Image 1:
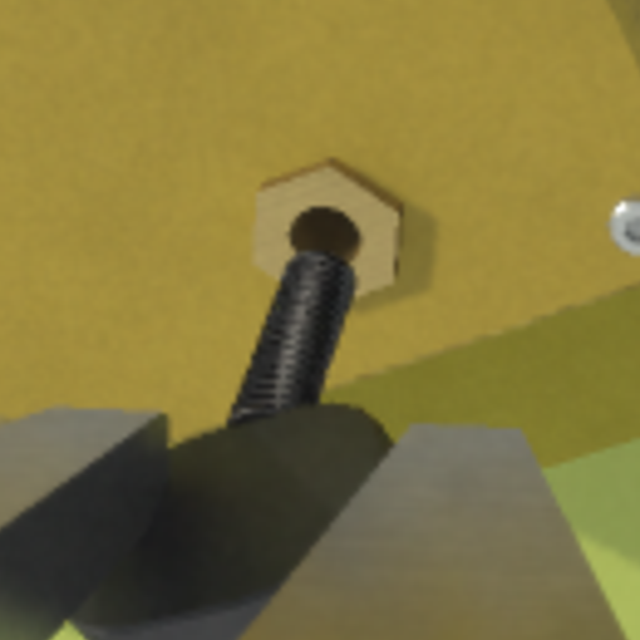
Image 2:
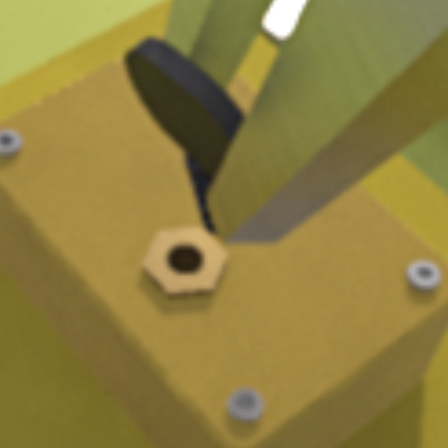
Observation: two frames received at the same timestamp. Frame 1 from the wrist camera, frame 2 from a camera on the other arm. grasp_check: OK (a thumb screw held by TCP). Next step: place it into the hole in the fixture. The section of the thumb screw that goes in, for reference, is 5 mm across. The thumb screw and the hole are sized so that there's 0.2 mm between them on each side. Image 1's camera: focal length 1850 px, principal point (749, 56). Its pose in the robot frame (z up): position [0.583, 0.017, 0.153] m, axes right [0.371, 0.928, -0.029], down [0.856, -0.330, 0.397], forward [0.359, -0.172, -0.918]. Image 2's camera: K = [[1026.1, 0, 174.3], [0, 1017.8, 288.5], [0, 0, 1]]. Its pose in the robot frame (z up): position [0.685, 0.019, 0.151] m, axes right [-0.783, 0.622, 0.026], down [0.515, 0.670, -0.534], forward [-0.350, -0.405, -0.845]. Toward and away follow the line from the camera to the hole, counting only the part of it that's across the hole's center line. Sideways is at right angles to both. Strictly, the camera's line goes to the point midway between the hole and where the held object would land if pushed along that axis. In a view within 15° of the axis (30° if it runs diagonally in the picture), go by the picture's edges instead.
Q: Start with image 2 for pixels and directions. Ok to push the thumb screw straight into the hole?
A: No. Tilt the thumb screw's back end 11 degrees right and 3 degrees to the far side, pivoting on its leading end. Move the thumb screw 4 mm left and 1 mm to the far side. Then push it straight in.
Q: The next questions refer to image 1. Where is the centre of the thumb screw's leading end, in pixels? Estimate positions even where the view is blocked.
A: (321, 275)
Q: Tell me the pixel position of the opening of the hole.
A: (325, 238)
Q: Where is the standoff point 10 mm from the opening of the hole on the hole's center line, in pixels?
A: (290, 309)
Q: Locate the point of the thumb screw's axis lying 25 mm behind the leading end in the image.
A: (215, 576)
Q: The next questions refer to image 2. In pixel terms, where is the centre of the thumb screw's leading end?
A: (221, 221)
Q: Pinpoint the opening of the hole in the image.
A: (185, 259)
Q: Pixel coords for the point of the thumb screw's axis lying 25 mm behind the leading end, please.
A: (188, 93)
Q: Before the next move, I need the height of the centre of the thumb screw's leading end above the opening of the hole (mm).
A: 11 mm
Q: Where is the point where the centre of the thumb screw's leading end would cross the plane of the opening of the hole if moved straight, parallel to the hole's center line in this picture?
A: (215, 269)
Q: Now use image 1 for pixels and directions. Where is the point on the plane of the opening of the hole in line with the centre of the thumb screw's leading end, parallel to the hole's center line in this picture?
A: (359, 196)
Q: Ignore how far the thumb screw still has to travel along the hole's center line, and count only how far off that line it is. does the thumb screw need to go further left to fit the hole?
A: yes
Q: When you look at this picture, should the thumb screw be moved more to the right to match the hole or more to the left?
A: left
